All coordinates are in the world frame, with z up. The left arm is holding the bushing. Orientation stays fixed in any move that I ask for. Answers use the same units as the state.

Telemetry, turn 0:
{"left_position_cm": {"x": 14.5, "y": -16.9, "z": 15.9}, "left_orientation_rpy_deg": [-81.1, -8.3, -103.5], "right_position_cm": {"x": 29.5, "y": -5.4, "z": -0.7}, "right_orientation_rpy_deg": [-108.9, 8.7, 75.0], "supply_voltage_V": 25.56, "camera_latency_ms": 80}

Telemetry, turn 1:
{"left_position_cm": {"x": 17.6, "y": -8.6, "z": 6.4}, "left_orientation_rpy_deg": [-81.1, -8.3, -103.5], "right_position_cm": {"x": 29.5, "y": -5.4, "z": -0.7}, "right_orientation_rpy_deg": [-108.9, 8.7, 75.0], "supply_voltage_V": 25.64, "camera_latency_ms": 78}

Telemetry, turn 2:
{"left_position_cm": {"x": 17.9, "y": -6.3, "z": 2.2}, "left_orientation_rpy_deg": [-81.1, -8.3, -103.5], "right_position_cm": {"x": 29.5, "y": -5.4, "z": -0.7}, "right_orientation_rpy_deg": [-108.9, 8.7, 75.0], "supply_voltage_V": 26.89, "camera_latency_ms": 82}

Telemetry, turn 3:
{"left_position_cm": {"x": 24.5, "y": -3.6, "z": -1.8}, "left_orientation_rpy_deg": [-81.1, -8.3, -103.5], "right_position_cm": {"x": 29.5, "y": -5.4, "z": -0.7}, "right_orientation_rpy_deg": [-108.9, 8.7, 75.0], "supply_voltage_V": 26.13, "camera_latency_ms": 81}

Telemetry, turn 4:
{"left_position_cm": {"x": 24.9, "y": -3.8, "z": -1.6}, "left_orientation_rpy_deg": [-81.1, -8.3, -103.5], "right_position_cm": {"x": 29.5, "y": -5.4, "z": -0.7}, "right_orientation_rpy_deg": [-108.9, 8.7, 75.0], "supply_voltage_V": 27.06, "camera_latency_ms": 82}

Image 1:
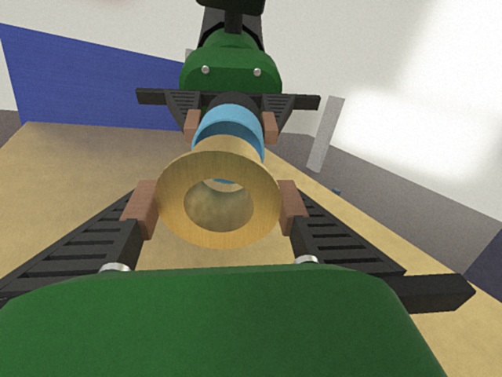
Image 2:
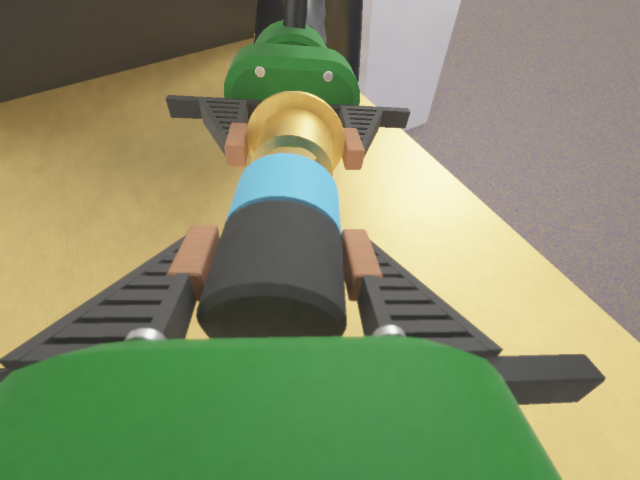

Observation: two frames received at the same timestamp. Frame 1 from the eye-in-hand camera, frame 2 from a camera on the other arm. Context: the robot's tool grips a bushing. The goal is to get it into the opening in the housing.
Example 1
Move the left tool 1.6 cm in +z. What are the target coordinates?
{"x": 24.9, "y": -3.8, "z": 0.0}
